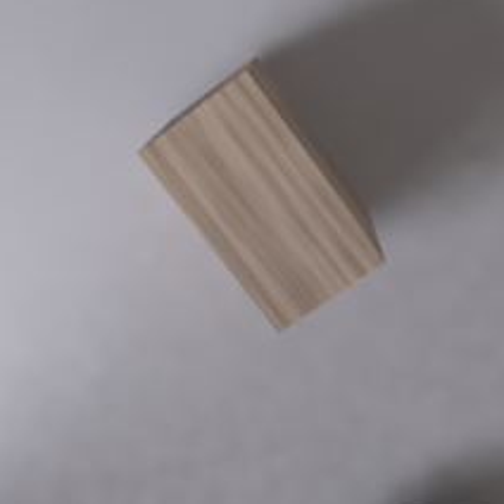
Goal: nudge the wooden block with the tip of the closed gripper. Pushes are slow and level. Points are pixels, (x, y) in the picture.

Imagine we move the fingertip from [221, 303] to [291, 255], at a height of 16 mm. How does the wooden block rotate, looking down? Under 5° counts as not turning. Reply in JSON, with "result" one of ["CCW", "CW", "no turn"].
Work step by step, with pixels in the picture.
In the picture, it goes mostly right.
The center of mass is at [266, 185]. Projected to the push's height, it's at [268, 176].
The push's line passes below the center of mass.
Pushing right, below the center of mass, turns it counterclockwise.
Answer: {"result": "CCW"}
